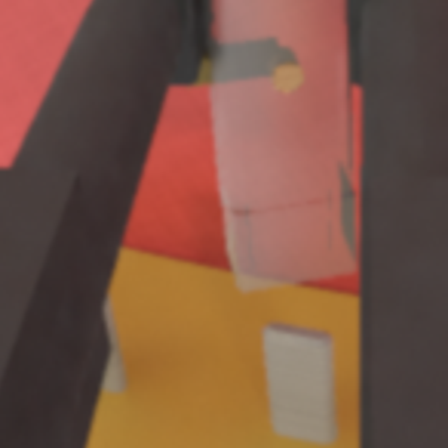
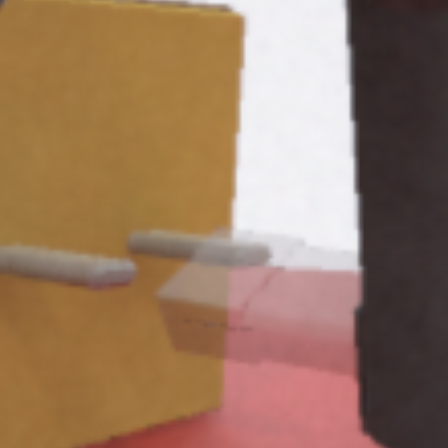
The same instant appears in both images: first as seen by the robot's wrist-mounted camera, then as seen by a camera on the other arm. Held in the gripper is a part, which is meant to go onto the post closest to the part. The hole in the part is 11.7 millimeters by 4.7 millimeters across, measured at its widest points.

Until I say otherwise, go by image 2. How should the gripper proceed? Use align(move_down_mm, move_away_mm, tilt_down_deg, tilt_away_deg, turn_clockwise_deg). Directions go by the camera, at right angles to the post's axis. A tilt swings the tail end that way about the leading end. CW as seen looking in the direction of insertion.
align(0.1, 0.0, 0, 0, 31)
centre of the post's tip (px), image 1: (297,330)
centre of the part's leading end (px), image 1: (291,261)
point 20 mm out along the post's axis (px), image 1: (290,229)
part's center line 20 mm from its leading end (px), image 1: (284,147)
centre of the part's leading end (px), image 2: (196,287)
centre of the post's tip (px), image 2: (117,276)
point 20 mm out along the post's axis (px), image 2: (230,293)
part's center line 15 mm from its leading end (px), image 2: (288,302)
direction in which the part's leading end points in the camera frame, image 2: [-0.73, -0.16, 0.67]
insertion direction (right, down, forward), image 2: [-0.73, -0.16, 0.67]
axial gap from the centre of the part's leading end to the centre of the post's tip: 14.1 mm
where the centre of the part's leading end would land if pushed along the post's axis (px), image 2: (117,275)
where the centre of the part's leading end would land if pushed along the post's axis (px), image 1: (296,331)
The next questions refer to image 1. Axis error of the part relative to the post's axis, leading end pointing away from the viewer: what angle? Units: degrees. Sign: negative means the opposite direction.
0
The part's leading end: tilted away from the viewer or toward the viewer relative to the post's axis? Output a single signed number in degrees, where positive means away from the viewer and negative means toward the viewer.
0
